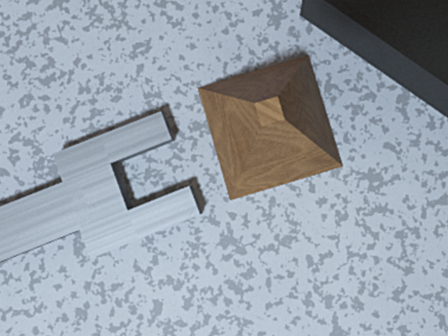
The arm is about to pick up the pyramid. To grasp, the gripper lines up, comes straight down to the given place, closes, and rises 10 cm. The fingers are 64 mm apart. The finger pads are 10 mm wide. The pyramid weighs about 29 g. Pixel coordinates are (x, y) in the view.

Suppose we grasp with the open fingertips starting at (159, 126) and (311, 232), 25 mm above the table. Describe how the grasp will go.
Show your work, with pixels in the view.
Way in: clear.
The fingers overlap it by 5 mm from their tips.
They meet a corner or a slope.
That's too steep for friction to hold.
Answer: It slips out as the fingers close.
